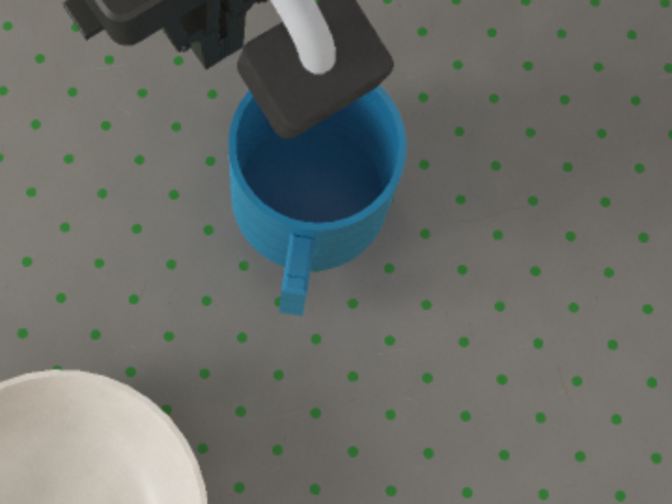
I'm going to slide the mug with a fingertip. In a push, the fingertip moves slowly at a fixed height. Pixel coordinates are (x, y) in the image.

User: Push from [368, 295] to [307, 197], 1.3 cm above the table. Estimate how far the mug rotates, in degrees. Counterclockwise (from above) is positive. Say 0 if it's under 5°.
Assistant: 0
